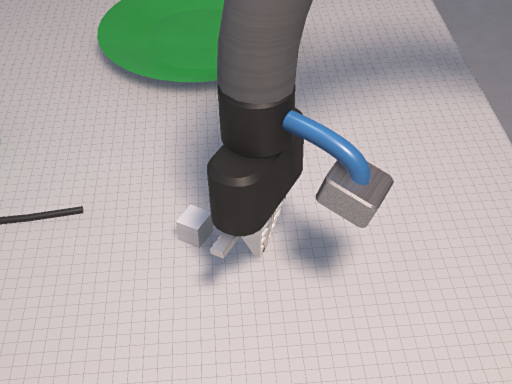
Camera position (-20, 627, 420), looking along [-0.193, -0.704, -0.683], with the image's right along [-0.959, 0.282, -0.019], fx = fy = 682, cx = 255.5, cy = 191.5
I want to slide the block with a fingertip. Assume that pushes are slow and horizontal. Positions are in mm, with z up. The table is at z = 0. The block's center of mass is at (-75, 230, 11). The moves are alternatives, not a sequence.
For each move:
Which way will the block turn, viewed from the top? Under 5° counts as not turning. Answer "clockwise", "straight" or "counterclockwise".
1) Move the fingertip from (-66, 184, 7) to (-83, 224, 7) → clockwise
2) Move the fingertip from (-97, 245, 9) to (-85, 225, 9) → counterclockwise
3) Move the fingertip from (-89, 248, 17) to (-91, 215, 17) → counterclockwise
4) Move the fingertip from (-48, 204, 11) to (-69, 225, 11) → straight
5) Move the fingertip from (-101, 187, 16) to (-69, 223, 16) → counterclockwise
